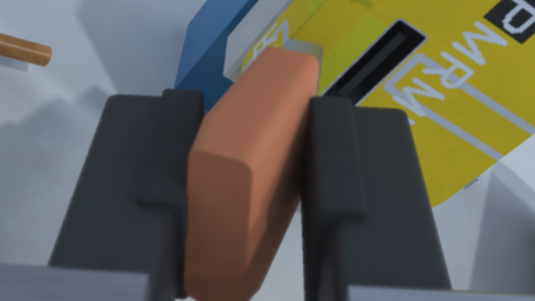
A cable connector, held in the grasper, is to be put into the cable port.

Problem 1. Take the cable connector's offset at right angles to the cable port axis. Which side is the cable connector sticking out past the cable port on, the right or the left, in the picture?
left

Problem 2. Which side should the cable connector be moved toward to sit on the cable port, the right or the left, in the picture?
right

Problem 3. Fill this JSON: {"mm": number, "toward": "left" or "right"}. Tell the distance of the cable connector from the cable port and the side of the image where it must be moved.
{"mm": 13.7, "toward": "right"}

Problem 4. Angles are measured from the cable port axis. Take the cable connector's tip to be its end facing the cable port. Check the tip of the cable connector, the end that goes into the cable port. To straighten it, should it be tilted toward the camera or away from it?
Toward the camera

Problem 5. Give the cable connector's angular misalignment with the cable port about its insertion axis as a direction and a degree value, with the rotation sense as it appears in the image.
anticlockwise 33 deg

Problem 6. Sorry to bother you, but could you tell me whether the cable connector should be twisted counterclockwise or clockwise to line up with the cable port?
Clockwise

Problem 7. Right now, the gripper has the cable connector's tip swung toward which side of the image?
Right

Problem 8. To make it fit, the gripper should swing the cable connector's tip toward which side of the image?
Left
